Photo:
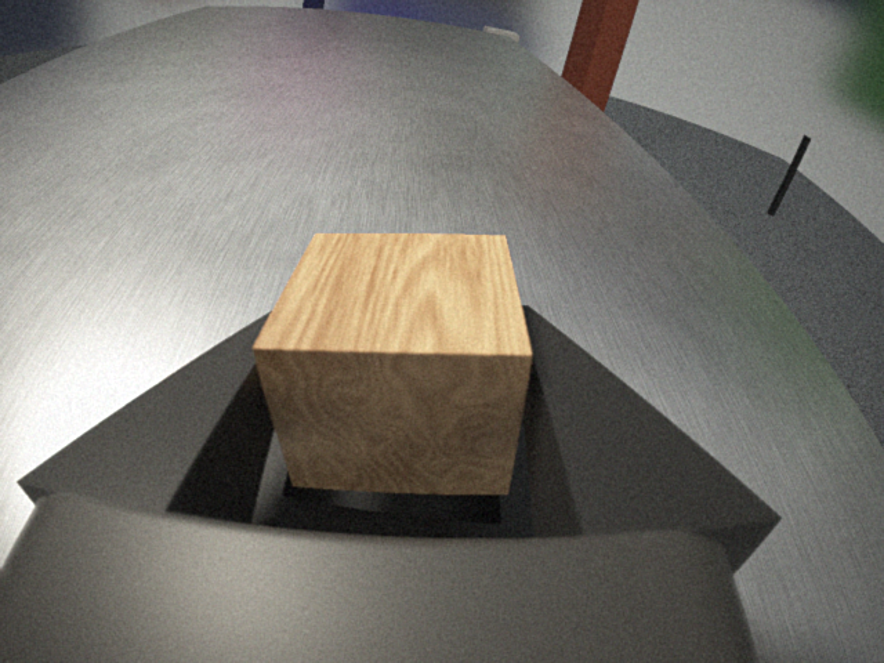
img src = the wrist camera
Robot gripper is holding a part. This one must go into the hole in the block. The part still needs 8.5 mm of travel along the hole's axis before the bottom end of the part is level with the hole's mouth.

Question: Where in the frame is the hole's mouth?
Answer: (401, 426)
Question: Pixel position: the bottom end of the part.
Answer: (406, 416)
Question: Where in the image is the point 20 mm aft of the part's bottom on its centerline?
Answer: (403, 358)
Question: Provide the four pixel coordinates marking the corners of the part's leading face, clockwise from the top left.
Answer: (331, 356), (494, 359), (507, 495), (293, 486)
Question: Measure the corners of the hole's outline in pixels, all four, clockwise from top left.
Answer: (322, 344), (492, 370), (501, 524), (281, 495)
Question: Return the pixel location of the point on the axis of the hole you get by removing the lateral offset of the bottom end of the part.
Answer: (404, 407)
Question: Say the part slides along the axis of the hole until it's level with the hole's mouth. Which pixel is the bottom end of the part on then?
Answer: (402, 435)
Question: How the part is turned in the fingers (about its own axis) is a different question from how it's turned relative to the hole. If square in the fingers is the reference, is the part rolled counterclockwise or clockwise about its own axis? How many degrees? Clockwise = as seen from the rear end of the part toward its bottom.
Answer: 0°
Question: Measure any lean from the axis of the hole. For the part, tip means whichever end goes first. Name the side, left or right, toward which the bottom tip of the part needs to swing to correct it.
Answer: left
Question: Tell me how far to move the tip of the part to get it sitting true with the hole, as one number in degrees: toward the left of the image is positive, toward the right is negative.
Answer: 10°
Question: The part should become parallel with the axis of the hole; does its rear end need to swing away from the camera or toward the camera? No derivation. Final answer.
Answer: Toward
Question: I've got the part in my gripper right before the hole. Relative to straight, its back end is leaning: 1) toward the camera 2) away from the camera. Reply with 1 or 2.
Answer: 2
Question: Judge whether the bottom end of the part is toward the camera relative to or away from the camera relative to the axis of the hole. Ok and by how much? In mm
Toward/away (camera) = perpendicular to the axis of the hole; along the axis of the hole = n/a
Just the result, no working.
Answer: 3 mm toward
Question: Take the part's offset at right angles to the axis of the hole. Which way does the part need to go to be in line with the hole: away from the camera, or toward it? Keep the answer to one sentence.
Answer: It needs to go away from the camera.
